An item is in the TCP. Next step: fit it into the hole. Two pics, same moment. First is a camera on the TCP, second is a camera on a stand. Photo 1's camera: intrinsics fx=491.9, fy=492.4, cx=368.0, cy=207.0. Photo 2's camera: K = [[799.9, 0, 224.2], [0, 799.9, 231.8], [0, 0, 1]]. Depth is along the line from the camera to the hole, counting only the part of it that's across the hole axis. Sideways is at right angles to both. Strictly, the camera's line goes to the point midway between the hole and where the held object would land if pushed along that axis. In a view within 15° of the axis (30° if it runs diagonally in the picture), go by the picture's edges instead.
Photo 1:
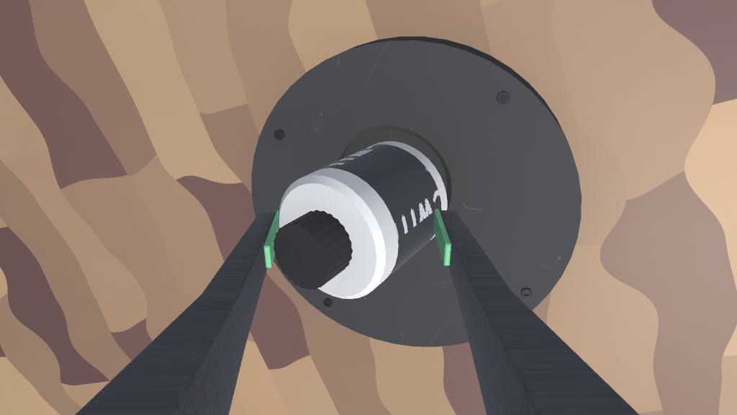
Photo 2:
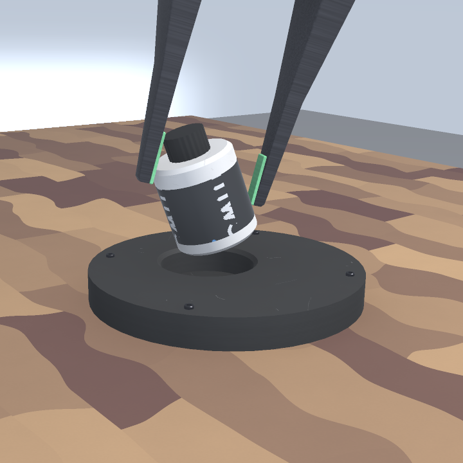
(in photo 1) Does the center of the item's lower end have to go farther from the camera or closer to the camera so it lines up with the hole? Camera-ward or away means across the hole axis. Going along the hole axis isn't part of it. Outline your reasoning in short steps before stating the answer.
Photo 1: leading end at (399, 193), hole at (388, 187)
Photo 2: leading end at (218, 237), hole at (207, 260)
Let g be the gap along the axis, d the offset away from photo 1's camera, and s the offset to the right in photo 1
s ≈ 5.0 mm
In photo 1 it looks 0.2 mm out along the axis: 0.42 g + 0.91 d - 0.03 s = 0.2
In photo 2 it looks 11.8 mm out along the axis: 0.95 g - 0.31 d - 0.03 s = 11.8
Solving: g = 11.0 mm, d = -4.7 mm
Answer: Farther
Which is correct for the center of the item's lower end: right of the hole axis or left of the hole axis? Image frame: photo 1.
Right
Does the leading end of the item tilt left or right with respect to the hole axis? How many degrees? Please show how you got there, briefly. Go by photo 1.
Leading end at (399, 193)
50 mm back along its center line: (318, 246)
If it were straight, that would be at (368, 257)
The difference has a component of 50.1 px left
At about 3.29 px/mm, that's 50.1 / 3.29 = 15.2 mm
Its back end leans asin(15.2 / 50) = 18° that way, so its leading end points right
Answer: Right, 18°
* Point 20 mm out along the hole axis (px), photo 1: (377, 206)
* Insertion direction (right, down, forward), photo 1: [0.24, -0.40, 0.88]
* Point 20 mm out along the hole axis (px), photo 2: (207, 222)
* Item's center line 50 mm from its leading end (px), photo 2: (187, 147)
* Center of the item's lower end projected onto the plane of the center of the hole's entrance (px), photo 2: (218, 257)
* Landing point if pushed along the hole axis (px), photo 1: (404, 183)
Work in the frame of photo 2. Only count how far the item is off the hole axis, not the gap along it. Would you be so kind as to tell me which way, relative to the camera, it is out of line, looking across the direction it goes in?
Away from the camera
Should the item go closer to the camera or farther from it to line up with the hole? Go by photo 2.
Closer
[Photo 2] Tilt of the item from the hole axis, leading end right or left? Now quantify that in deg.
Right, 18°
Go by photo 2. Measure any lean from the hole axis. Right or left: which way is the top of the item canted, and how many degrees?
Left, 18 degrees
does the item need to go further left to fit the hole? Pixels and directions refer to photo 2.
yes
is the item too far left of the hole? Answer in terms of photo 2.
no
